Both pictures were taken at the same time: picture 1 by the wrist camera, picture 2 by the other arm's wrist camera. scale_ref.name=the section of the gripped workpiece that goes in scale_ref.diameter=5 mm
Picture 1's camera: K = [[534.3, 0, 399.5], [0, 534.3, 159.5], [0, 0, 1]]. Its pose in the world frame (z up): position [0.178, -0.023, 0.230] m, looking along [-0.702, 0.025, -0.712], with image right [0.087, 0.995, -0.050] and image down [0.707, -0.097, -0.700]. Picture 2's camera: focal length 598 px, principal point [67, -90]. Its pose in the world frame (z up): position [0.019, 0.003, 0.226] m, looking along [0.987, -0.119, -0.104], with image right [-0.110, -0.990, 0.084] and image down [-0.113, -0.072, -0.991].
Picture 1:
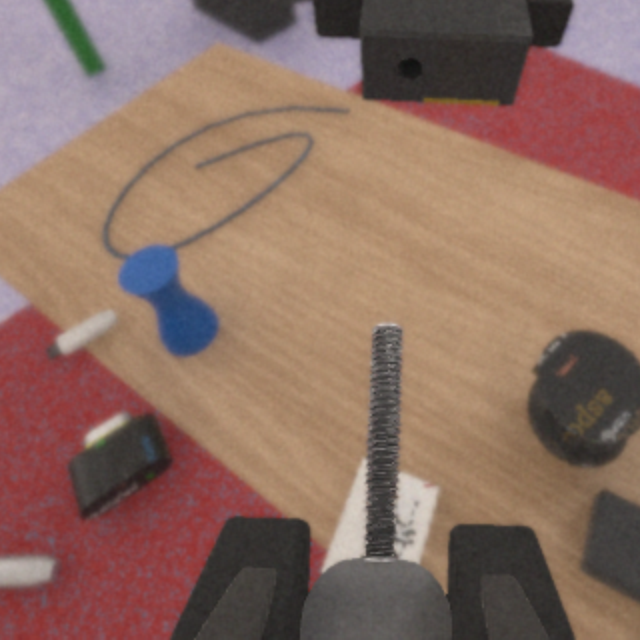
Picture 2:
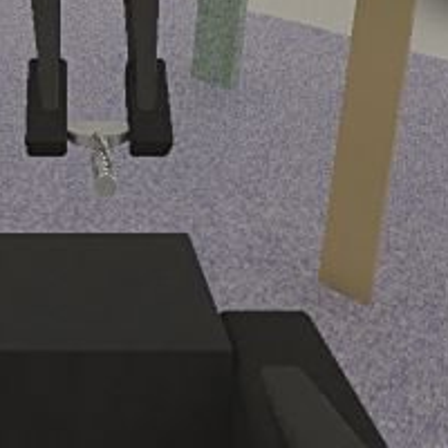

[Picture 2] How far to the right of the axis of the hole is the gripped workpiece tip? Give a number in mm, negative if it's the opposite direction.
+1.3

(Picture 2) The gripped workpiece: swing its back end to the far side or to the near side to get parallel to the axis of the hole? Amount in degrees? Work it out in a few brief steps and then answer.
Tip at [106, 185]
30 mm back along its center line: [98, 138]
If it were straight, that would be at [98, 133]
The difference has a component of 4.4 px to the far side
At about 3.75 px/mm, that's 4.4 / 3.75 = 1.2 mm
Its back end leans asin(1.2 / 30) = 2° that way, so its tip points to the near side
So: 2 deg to the near side

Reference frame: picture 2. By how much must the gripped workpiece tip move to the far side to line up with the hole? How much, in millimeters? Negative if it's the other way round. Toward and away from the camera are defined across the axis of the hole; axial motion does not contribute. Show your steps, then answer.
Picture 2: tip at [106, 185], hole at [113, 294]
Picture 1: tip at [388, 328], hole at [410, 70]
Let g be the gap along the axis, d the offset away from picture 2's camera, and s the offset to the right in picture 2
s ≈ 1.3 mm
In picture 2 it looks 19.8 mm out along the axis: 0.54 g - 0.84 d + 0.01 s = 19.8
In picture 1 it looks 38.6 mm out along the axis: 0.67 g + 0.73 d - 0.13 s = 38.6
Solving: g = 49.1 mm, d = 8.0 mm
So: -8.0
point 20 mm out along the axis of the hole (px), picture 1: [408, 148]
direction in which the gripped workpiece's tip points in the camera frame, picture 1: [0.03, -0.81, 0.59]
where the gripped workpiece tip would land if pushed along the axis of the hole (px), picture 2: [131, 353]
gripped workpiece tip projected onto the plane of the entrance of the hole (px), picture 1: [397, 98]
